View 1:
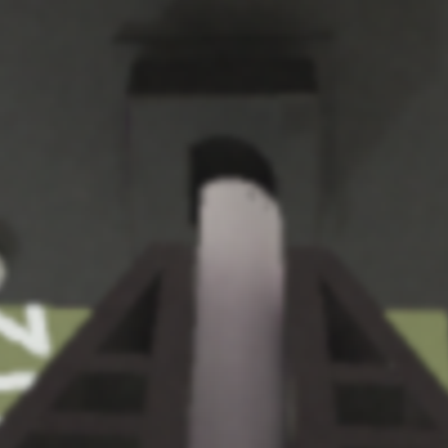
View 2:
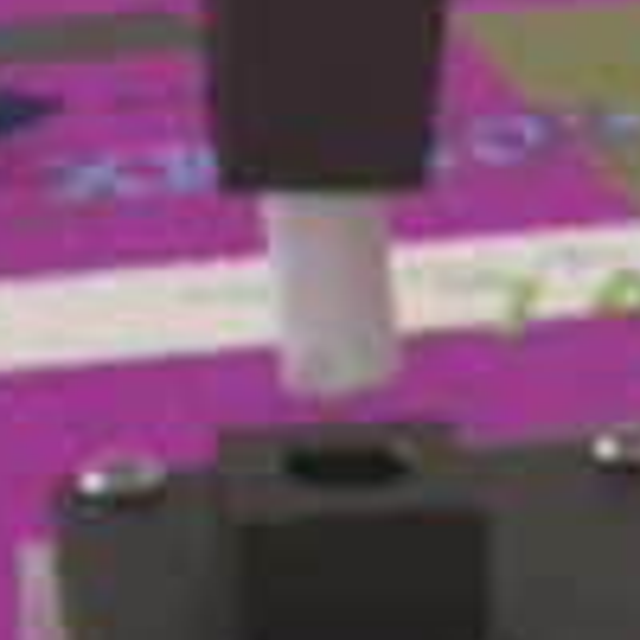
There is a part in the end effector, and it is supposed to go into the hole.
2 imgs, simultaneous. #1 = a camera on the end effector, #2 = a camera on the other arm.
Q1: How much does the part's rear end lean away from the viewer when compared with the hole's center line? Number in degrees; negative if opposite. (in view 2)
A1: -1

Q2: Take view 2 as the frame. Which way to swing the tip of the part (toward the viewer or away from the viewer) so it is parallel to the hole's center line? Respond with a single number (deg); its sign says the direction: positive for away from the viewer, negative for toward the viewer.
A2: -1

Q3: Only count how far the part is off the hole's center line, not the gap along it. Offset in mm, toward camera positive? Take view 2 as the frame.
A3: 0.8 mm

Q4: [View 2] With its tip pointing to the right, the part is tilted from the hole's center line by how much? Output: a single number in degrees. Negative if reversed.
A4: 6

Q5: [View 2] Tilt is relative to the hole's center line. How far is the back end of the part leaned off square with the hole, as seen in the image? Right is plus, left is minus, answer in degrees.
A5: -6°

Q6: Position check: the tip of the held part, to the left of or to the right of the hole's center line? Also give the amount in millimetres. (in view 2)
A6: 0.1 mm left

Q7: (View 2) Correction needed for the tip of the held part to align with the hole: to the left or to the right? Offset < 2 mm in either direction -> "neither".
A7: neither
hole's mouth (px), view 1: [223, 186]
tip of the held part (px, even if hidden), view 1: [231, 219]
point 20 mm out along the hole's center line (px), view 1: [220, 284]
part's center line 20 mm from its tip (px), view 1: [228, 351]
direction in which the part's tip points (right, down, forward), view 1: [0.15, -0.39, 0.91]
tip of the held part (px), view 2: [344, 377]
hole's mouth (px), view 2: [346, 463]
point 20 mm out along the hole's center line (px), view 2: [344, 197]
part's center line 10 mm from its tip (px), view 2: [328, 245]
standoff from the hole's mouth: 6.8 mm
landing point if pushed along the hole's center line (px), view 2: [345, 467]
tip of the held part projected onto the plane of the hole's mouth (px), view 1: [231, 188]
